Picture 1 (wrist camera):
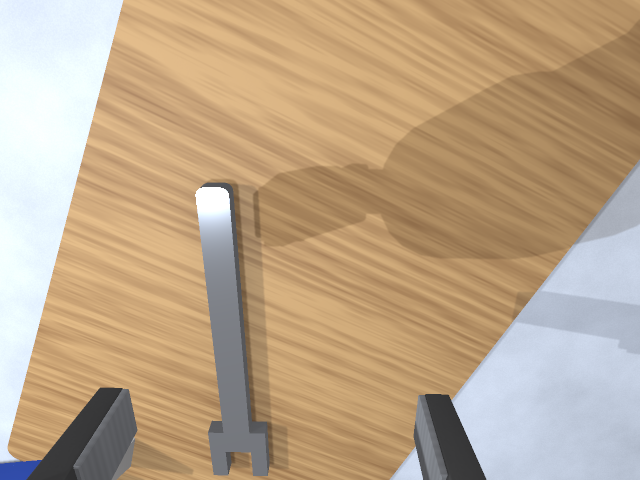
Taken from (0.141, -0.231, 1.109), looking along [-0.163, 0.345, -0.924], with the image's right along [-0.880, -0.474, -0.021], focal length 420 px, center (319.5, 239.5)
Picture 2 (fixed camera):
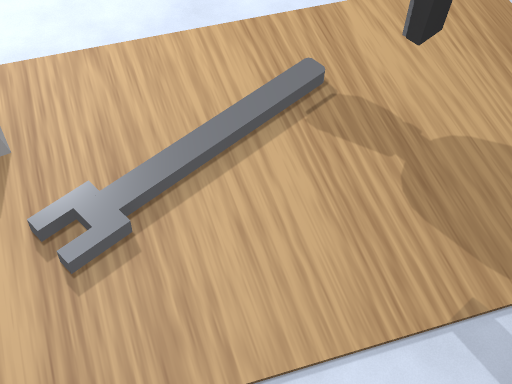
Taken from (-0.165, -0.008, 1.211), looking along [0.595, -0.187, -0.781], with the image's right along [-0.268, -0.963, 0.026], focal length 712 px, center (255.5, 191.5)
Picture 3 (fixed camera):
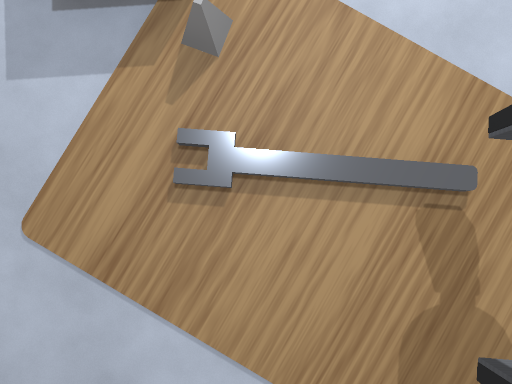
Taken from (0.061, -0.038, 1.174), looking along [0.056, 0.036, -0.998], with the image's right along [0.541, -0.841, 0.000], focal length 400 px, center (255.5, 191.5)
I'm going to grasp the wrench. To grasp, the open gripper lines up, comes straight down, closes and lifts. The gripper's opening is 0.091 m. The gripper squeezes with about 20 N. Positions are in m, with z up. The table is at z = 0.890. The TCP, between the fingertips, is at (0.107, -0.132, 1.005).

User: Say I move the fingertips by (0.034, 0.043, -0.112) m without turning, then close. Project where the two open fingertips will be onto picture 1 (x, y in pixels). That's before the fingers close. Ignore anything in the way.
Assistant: (137, 294) and (290, 296)

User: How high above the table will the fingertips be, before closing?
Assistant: 0.003 m

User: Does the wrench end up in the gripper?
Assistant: Yes.

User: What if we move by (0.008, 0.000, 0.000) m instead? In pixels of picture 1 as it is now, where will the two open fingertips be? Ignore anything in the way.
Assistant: (110, 399) and (394, 405)

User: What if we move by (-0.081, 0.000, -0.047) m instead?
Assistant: (345, 399) and (545, 403)
